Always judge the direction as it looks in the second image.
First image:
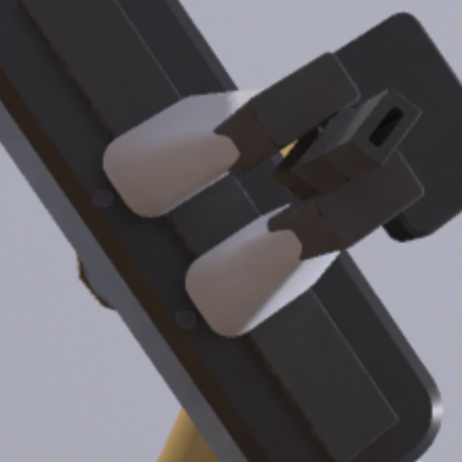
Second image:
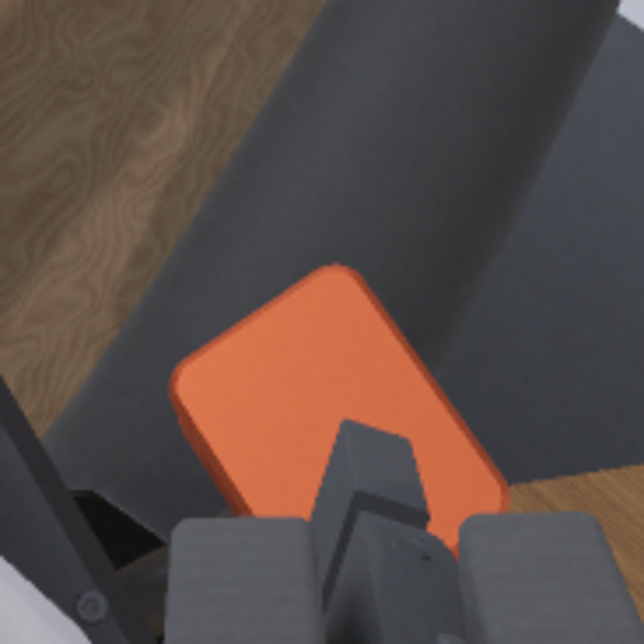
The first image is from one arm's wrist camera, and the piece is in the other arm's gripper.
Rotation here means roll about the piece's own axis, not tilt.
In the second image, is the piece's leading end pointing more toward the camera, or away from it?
away

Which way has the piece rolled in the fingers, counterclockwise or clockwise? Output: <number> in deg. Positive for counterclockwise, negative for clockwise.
-19
